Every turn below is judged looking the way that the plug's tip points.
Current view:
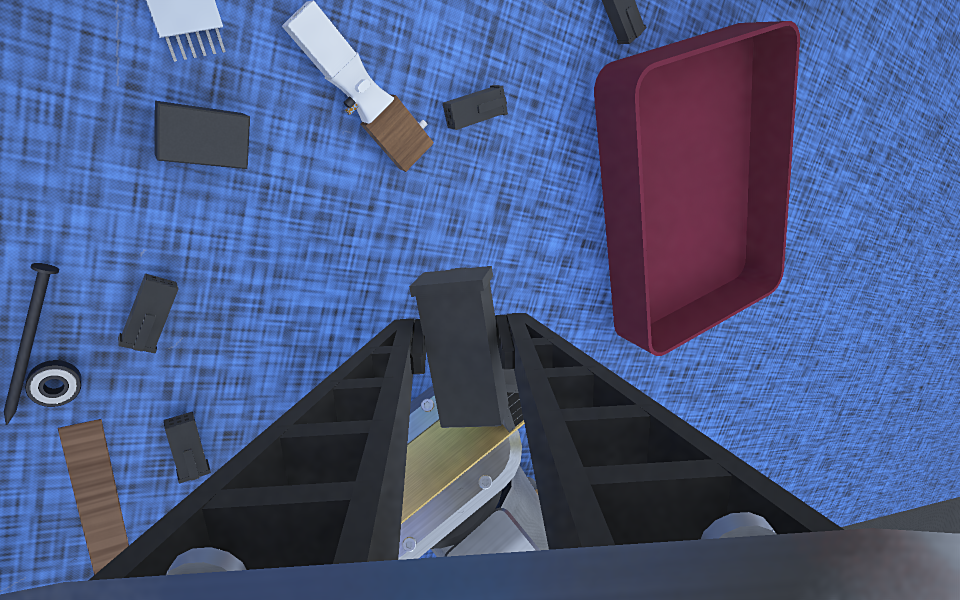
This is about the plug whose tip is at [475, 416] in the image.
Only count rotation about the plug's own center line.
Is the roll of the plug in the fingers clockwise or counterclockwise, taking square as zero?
clockwise
